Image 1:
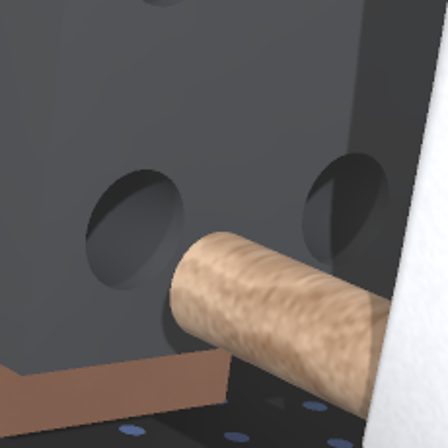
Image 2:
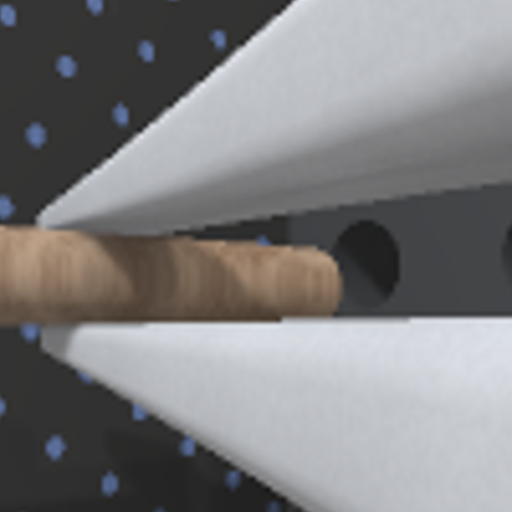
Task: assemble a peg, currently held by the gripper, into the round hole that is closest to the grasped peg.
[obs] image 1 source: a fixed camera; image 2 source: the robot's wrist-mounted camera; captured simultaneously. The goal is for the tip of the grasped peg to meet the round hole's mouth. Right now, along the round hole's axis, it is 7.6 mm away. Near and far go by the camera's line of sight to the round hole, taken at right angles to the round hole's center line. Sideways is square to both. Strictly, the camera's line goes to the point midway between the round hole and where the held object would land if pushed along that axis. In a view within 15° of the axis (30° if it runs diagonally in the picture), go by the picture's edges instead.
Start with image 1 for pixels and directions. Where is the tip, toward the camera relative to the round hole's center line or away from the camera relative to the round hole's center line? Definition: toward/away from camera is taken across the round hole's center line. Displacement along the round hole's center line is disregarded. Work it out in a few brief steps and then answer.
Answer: Image 1: tip at (212, 284), round hole at (135, 230)
Image 2: tip at (310, 287), round hole at (364, 265)
Let g be the gap along the axis, d the offset away from image 1's camera, and s the offset downward in image 1
s ≈ 1.5 mm
In image 1 it looks 8.0 mm out along the axis: 0.69 g + 0.73 d = 8.0
In image 2 it looks 3.2 mm across the axis (down is positive): 0.95 d - 0.3 s = 3.2
Solving: g = 7.5 mm, d = 3.8 mm
Final answer: away

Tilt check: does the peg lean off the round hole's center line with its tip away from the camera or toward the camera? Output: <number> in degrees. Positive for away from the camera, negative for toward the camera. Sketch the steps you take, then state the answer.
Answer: Tip at (212, 284)
10 mm back along its center line: (290, 319)
If it were straight, that would be at (290, 319)
The difference has a component of 0.0 px away from the camera
At about 8.14 px/mm, that's 0.0 / 8.14 = 0.0 mm
Its back end leans asin(0.0 / 10) = 0° that way
Final answer: 0

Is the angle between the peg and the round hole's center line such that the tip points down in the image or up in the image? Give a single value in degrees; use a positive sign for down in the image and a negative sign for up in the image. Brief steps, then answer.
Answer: Tip at (212, 284)
10 mm back along its center line: (290, 319)
If it were straight, that would be at (290, 319)
The difference has a component of 0.0 px down in the image
At about 11.89 px/mm, that's 0.0 / 11.89 = 0.0 mm
Its back end leans asin(0.0 / 10) = 0° that way
Final answer: 0
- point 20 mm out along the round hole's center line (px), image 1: (288, 298)
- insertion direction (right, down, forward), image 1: [-0.57, -0.25, 0.79]
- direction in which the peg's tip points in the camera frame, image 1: [-0.57, -0.25, 0.79]
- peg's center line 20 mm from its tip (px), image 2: (201, 283)
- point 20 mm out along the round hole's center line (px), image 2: (264, 258)
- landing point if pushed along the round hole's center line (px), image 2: (346, 289)
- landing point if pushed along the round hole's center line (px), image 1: (157, 258)
